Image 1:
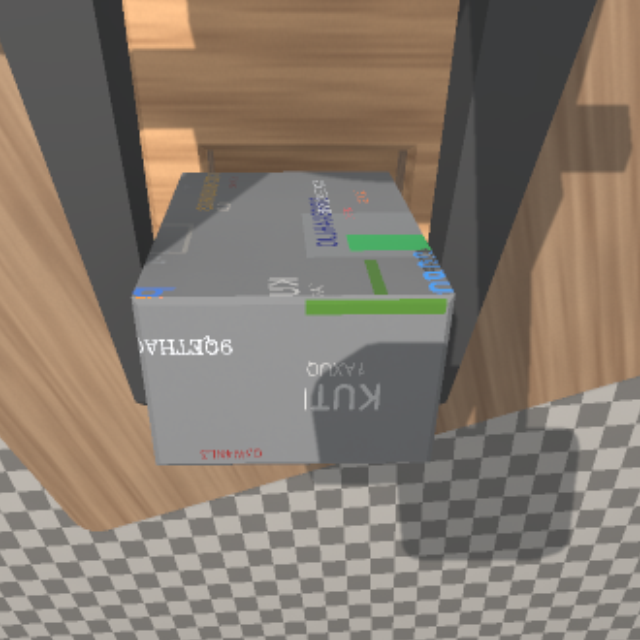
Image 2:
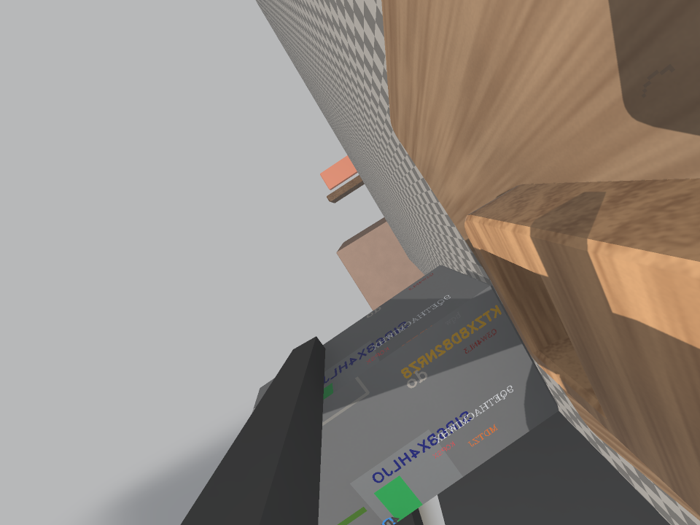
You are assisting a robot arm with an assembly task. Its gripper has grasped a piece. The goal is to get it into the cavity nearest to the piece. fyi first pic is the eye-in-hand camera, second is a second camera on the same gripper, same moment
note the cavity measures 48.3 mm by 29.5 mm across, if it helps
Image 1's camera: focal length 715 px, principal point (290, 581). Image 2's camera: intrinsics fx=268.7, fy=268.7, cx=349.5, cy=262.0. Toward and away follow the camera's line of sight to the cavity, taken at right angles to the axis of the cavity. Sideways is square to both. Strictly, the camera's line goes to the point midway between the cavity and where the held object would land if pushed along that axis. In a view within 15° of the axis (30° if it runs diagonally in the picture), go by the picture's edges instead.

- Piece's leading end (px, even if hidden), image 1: (285, 237)
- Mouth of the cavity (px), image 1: (306, 217)
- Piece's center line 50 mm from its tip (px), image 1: (290, 315)
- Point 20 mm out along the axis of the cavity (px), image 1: (307, 254)
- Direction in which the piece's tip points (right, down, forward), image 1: [-0.02, -0.66, 0.75]
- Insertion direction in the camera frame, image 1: [0.00, -0.77, 0.64]
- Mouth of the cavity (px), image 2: (535, 323)
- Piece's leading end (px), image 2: (495, 329)
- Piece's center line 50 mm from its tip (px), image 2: (371, 414)
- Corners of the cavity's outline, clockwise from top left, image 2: (483, 253), (537, 279), (598, 409), (533, 351)
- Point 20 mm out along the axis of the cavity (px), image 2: (479, 351)
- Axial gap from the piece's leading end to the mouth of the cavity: 11.9 mm
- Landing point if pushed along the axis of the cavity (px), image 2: (529, 311)
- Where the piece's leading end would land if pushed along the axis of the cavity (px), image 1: (286, 216)

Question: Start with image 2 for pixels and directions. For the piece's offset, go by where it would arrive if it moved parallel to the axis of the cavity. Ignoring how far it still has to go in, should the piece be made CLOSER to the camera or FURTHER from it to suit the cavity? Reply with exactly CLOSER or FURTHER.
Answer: FURTHER

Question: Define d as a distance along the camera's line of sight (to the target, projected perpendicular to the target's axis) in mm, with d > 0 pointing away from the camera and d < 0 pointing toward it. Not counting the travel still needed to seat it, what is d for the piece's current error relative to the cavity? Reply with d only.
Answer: -3.4

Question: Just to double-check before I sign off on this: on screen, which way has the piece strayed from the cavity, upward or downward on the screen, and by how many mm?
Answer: Upward, 3.8 mm

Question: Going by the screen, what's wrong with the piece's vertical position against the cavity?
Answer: It's high

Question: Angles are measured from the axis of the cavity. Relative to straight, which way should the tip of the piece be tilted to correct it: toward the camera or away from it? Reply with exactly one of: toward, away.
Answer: toward

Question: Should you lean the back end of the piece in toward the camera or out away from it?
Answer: away

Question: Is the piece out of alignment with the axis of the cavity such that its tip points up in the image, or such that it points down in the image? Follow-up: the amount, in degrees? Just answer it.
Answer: Up, 7°

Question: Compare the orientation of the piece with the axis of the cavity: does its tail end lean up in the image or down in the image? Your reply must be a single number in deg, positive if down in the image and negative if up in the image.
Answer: 7
